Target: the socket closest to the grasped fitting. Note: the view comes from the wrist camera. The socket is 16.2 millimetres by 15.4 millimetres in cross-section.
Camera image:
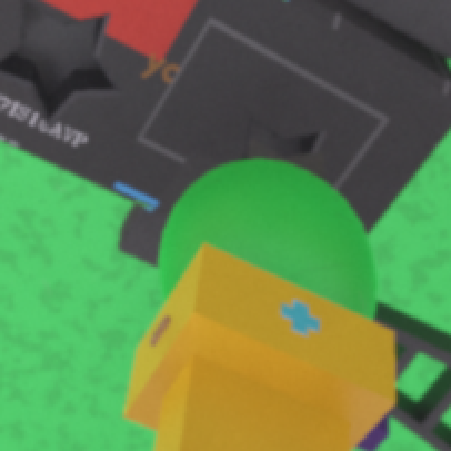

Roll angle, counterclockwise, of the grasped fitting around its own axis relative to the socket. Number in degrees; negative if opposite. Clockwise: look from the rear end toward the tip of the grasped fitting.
5
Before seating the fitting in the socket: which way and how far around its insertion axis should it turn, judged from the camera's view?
clockwise 5°
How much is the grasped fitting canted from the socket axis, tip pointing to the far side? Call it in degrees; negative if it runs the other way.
0
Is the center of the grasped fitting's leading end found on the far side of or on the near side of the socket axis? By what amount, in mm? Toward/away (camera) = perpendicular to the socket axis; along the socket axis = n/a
6.0 mm to the near side
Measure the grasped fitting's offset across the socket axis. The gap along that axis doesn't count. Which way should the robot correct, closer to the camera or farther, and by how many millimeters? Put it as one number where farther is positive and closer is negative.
+6.0 mm
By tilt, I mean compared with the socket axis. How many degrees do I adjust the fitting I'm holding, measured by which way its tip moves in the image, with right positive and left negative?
-12°
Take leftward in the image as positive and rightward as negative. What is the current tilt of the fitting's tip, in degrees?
-12°
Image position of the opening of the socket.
(273, 171)
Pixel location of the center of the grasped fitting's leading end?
(277, 183)
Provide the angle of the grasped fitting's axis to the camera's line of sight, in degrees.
34
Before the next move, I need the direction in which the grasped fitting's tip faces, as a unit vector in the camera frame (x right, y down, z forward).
[0.08, -0.74, 0.67]
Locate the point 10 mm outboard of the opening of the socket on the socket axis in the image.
(284, 209)
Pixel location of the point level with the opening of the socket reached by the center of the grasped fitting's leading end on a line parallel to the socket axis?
(264, 135)
